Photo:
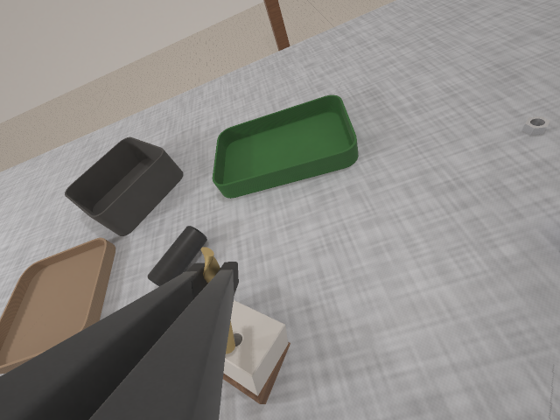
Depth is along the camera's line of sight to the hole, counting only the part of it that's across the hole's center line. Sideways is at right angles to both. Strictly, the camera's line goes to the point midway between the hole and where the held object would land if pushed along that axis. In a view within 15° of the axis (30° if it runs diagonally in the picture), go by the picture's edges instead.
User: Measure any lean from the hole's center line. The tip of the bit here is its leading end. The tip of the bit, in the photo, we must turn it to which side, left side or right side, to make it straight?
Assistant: right
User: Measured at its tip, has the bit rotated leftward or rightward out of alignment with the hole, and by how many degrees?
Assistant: Leftward, 4.2°
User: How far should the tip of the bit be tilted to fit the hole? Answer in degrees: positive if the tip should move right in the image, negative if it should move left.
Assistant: +4.2°
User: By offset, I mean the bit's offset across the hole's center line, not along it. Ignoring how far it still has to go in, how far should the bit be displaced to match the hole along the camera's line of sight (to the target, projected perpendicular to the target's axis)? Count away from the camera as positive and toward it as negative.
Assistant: +6.2 mm
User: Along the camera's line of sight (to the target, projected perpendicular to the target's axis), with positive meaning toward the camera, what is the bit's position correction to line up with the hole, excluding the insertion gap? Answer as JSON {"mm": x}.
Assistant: {"mm": -6.2}
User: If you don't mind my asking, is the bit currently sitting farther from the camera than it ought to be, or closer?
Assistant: closer
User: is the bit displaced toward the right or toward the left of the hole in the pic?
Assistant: toward the left
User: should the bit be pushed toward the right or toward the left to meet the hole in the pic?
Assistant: toward the right
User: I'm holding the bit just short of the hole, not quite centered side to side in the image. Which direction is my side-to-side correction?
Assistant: Rightward.
